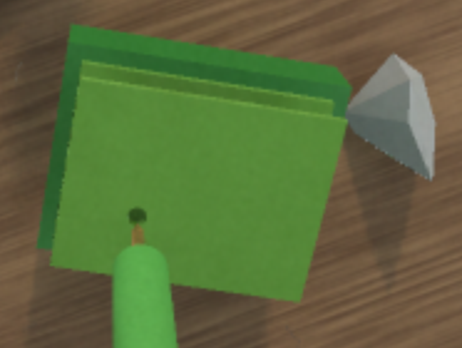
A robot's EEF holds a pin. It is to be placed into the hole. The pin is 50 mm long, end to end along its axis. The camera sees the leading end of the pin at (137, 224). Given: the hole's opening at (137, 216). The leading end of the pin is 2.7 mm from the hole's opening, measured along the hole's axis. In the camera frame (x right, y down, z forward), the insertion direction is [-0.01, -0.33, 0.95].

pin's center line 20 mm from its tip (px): (141, 289)
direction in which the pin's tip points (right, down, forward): [-0.01, -0.33, 0.94]
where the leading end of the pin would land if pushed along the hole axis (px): (136, 216)
